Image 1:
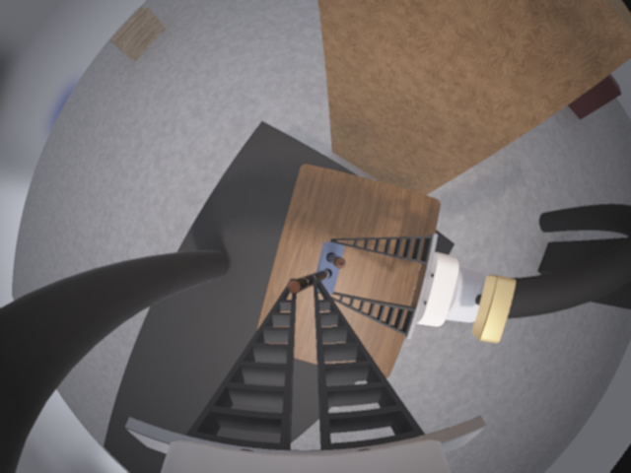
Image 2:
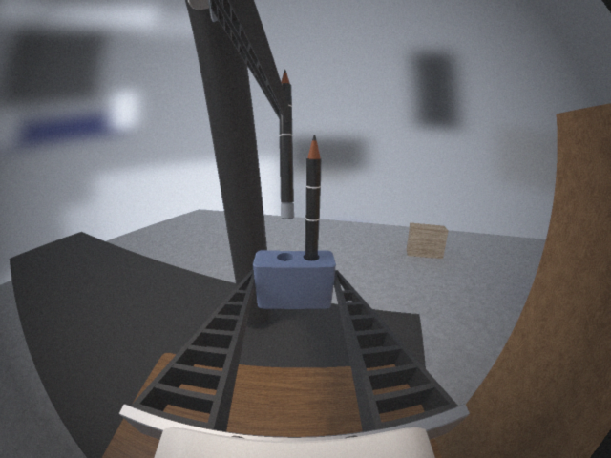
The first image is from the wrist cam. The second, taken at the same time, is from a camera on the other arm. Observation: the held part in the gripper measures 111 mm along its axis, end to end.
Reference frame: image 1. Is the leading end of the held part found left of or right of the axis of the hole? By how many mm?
Left, 4.7 mm
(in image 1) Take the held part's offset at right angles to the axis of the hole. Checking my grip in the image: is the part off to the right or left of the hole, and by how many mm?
Left, 4.7 mm
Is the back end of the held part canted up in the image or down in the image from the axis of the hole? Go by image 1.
Up
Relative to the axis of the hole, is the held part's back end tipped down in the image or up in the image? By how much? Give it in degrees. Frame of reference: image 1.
Up, 3°
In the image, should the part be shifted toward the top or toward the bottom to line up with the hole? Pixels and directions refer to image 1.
Toward the bottom
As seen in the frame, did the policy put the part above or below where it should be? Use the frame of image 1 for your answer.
Above
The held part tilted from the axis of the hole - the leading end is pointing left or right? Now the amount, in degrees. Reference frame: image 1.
Right, 16°
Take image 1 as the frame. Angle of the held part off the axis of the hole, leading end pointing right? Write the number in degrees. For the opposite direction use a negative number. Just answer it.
16
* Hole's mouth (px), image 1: (327,273)
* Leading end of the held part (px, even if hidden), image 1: (325,274)
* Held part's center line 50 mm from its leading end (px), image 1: (312,279)
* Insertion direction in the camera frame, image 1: [0.00, 0.05, 1.00]
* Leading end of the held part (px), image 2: (287,218)
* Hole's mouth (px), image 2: (285,256)
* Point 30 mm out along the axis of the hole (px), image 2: (284,217)
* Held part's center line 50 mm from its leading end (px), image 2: (286,145)
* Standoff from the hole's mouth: 27.1 mm
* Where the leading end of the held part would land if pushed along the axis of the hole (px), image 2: (288,253)
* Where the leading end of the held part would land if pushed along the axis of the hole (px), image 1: (323,270)
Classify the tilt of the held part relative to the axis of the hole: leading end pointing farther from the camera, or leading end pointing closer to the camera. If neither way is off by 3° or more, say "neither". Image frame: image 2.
Closer
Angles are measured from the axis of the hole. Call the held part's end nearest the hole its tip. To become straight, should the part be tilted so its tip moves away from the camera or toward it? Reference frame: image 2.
It should be tilted so its tip moves away from the camera.
